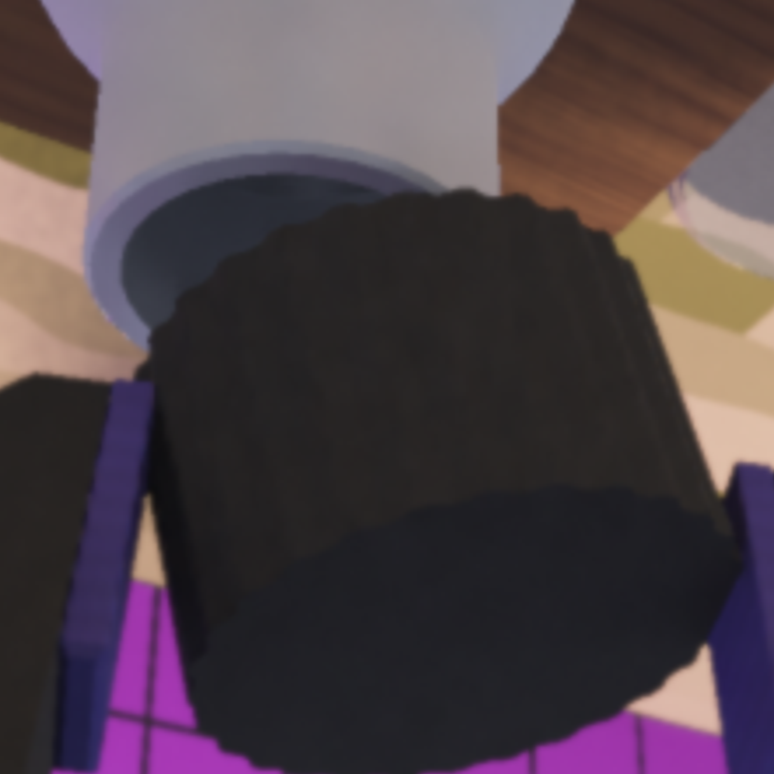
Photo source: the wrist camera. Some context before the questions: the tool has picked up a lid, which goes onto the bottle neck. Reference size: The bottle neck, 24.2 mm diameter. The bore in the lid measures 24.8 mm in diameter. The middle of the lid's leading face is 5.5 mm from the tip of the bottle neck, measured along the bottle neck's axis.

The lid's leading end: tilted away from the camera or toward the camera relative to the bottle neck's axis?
Away
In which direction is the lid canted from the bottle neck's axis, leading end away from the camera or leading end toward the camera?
Away
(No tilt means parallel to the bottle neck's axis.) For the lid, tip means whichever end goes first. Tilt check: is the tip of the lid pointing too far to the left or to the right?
left
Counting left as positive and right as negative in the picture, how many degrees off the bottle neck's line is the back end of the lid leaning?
-13°
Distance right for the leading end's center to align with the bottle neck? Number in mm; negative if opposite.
-5.9
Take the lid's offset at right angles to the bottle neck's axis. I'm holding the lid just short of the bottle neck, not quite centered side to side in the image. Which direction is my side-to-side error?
Rightward.
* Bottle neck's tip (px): [293, 284]
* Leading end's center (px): [394, 369]
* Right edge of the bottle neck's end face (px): [491, 290]
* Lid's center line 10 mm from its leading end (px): [433, 513]
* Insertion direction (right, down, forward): [-0.02, -0.87, 0.49]
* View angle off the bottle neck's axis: 53 degrees
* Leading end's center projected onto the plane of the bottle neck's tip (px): [394, 290]
